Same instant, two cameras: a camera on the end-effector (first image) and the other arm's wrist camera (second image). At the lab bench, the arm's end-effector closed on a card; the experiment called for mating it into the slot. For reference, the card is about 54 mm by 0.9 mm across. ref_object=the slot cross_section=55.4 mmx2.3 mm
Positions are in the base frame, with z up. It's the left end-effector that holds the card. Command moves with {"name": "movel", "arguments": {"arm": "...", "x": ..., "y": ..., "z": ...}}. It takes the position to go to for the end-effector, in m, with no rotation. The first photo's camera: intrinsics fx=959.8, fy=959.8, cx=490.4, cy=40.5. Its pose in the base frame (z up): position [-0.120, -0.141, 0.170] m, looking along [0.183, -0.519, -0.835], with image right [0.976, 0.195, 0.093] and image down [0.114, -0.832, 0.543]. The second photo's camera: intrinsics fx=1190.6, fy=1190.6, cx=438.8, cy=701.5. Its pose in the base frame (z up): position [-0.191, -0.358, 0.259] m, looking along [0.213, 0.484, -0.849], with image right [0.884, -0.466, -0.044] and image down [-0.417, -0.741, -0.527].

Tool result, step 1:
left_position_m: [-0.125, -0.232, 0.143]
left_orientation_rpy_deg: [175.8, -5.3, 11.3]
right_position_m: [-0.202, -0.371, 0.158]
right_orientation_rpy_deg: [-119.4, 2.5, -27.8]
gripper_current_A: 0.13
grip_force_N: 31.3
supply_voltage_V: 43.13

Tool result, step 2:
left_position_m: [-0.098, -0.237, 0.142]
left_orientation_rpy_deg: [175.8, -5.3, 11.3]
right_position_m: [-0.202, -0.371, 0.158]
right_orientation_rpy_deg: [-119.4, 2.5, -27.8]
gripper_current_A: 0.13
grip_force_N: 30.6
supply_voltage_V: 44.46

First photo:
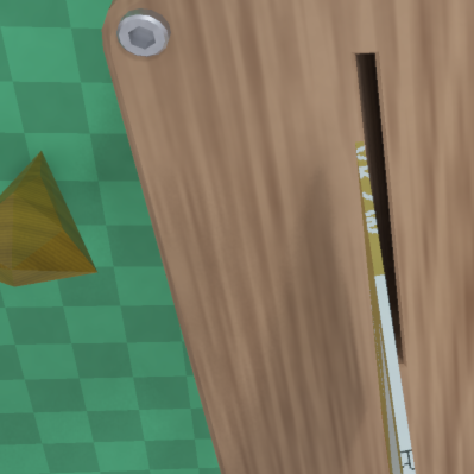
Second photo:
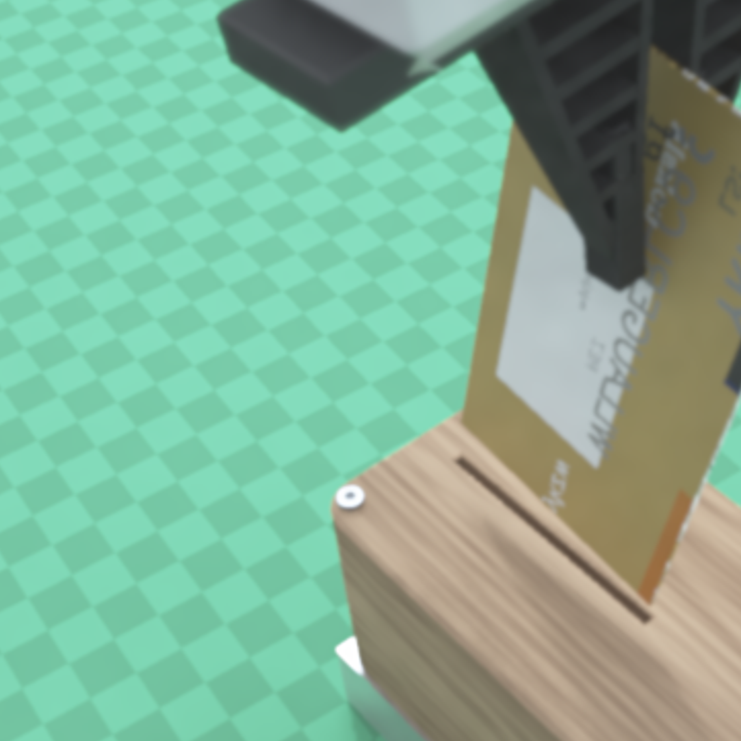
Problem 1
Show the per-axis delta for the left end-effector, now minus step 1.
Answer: [0.027, -0.005, -0.001]

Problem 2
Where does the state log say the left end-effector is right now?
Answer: [-0.098, -0.237, 0.142]
